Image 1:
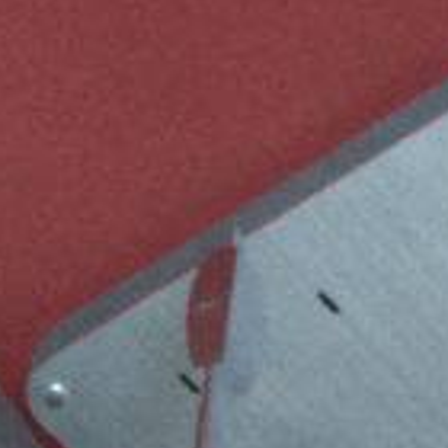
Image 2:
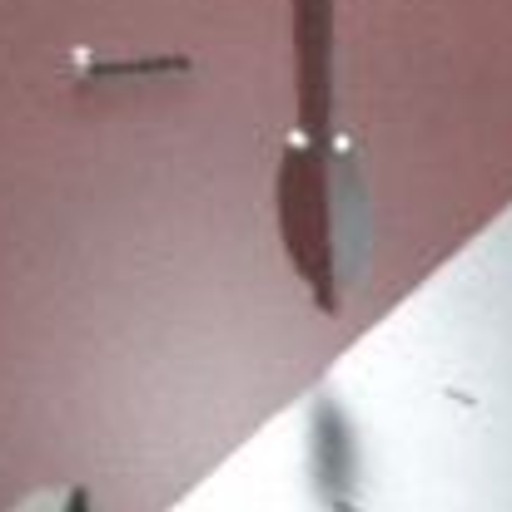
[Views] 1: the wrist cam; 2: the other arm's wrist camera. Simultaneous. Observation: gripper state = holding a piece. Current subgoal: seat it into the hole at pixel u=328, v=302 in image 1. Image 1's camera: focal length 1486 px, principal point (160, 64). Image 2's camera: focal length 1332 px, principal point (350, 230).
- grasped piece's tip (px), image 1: (239, 237)
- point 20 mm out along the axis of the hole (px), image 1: (337, 405)
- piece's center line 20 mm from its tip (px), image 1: (224, 346)
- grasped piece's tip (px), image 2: (327, 310)
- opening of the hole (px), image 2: (459, 396)
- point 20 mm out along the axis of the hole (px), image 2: (474, 262)
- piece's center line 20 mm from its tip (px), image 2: (320, 182)
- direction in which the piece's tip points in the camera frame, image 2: [0.03, 0.79, 0.61]
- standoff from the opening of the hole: 5.2 mm
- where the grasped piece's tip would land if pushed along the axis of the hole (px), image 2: (326, 342)
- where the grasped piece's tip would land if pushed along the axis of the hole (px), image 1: (239, 213)
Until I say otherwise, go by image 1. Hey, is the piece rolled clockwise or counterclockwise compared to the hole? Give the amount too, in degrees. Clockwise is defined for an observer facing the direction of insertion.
Unclear from this view: somewhere between 18° clockwise and 14° counterclockwise. A closer look or another angle would help.
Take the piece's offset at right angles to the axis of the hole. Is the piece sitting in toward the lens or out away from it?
in
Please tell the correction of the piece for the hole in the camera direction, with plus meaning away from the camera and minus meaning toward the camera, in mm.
+15.4 mm
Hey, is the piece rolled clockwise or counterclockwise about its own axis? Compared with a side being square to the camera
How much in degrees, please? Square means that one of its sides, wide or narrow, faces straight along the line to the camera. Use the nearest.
Unclear from this view: somewhere between 16° counterclockwise and 49° counterclockwise. I'd look again from closer, or from another side.
